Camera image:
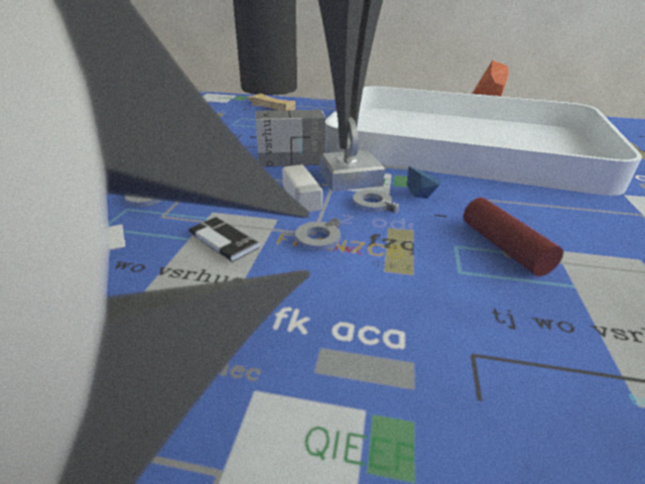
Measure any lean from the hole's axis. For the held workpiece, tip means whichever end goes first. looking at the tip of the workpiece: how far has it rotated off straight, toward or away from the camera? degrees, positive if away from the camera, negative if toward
+15°
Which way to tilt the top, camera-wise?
Away from the camera.
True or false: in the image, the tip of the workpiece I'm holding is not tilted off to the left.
False
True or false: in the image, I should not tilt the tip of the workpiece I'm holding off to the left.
True
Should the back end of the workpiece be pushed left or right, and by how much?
Left, 2°
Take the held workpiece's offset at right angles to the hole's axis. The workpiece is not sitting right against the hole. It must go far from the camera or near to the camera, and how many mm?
Far from the camera, by 6.9 mm.
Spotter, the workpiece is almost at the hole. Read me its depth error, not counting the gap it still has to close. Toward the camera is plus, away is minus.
+6.9 mm
